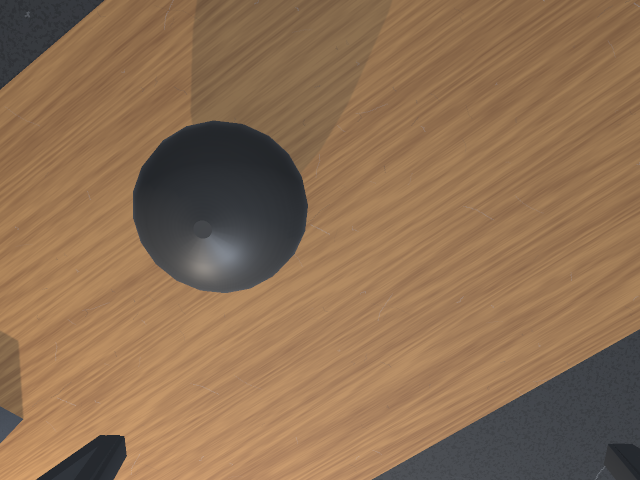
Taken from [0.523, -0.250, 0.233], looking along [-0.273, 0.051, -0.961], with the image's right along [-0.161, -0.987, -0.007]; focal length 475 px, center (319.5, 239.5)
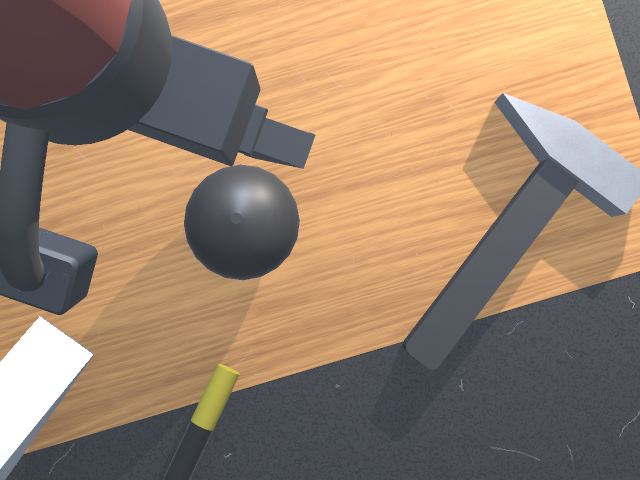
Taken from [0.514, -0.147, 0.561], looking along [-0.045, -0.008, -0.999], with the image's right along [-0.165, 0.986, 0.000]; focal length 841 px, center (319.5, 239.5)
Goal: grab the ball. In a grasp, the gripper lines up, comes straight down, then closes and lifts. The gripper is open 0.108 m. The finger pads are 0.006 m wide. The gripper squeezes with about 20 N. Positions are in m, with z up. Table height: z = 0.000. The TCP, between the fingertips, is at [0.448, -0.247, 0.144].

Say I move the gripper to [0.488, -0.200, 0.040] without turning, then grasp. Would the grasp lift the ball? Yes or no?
Yes
